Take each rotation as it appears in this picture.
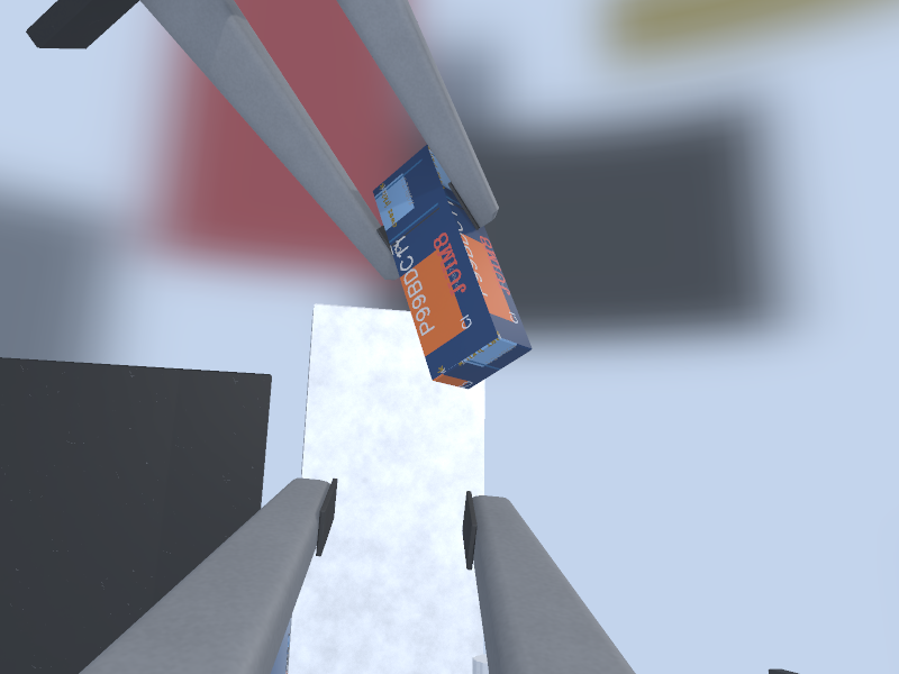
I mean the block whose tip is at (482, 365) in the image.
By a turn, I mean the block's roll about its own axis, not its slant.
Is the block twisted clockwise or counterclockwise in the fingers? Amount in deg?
9° counterclockwise

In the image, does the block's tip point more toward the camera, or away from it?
toward
